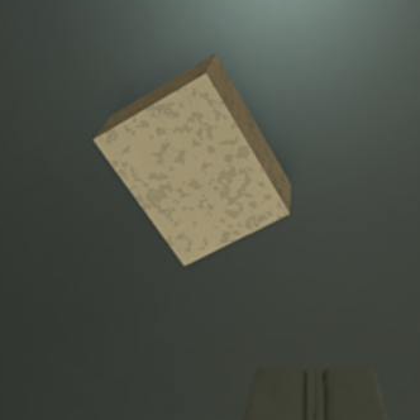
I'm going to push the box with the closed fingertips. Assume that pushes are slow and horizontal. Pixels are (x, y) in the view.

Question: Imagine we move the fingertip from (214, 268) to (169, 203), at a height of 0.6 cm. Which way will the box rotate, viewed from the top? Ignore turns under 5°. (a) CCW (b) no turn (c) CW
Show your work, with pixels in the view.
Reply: In the view, it goes mostly up.
The center of mass is at (199, 163). Projected to the push's height, it's at (201, 156).
The push's line passes left of the center of mass.
Pushing up, left of the center of mass, turns it clockwise.
Answer: c
